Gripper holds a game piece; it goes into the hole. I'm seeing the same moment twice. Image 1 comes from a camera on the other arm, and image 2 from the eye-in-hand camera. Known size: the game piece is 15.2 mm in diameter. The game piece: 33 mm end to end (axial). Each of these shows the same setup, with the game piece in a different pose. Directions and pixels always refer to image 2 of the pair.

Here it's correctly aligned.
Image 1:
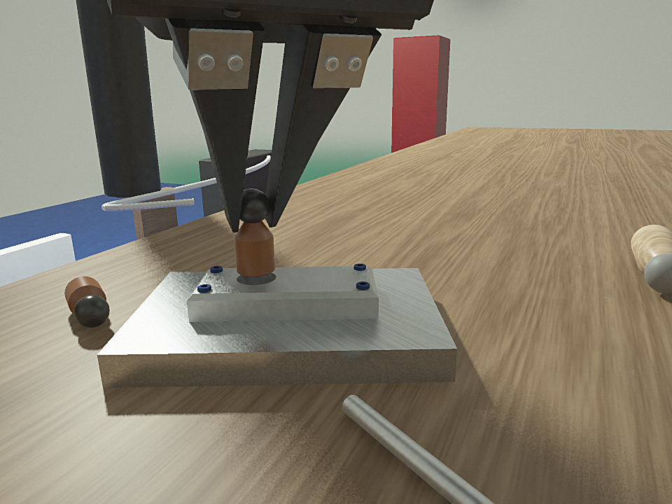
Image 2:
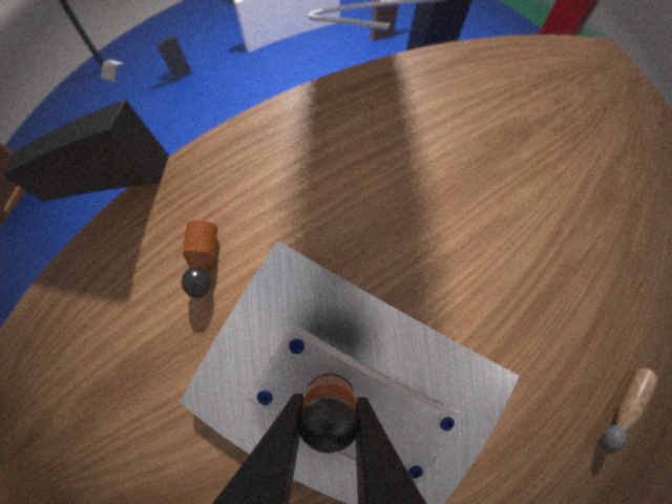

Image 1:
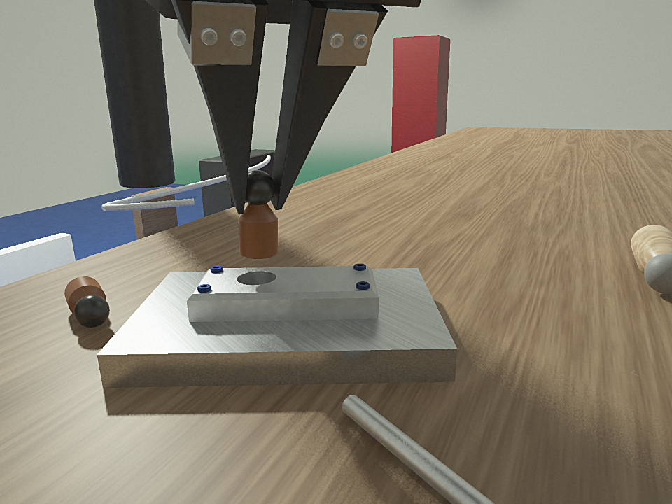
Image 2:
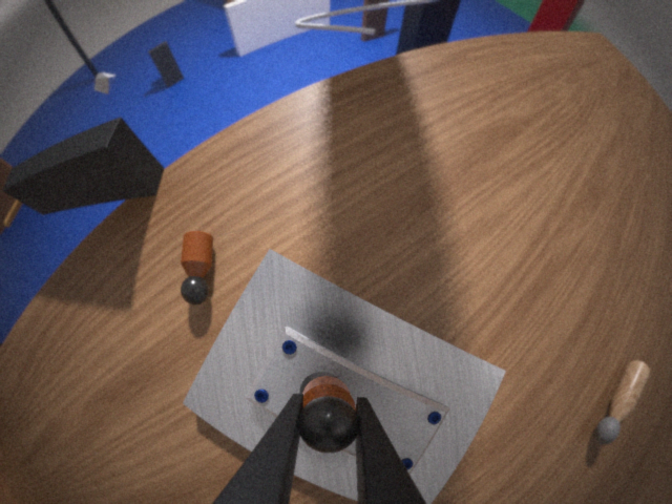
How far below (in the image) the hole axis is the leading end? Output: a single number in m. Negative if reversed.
0.000
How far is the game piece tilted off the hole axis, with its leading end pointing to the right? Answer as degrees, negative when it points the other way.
-2.5
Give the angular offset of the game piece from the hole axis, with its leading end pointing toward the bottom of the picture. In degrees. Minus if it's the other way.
0.0

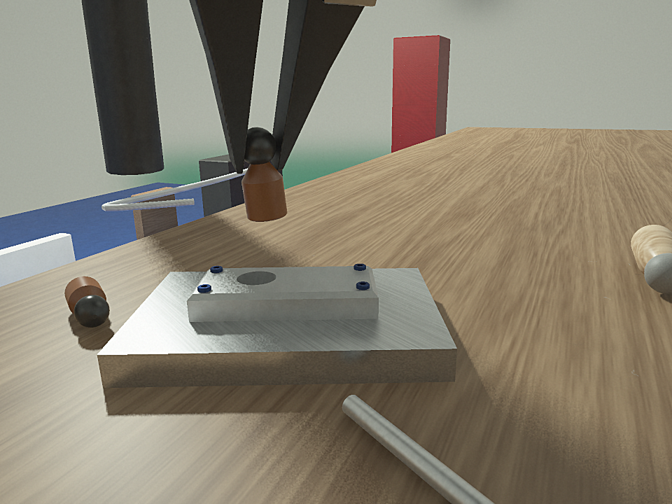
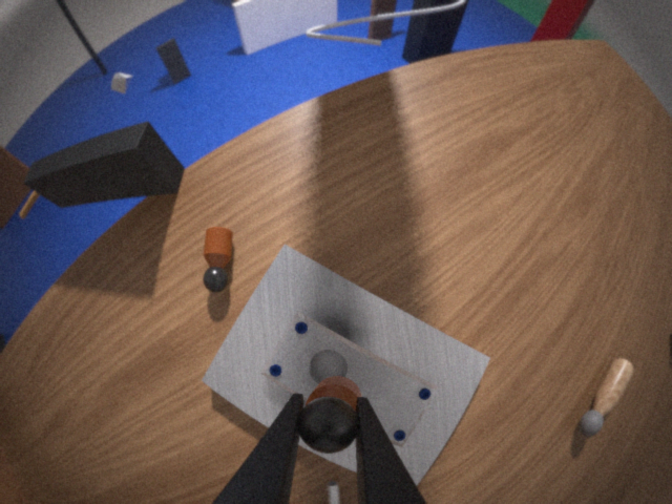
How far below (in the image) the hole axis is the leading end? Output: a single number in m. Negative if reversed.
0.006
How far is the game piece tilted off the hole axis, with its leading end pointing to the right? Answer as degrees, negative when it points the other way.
5.3
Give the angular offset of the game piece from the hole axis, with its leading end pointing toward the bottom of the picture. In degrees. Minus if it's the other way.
-0.1
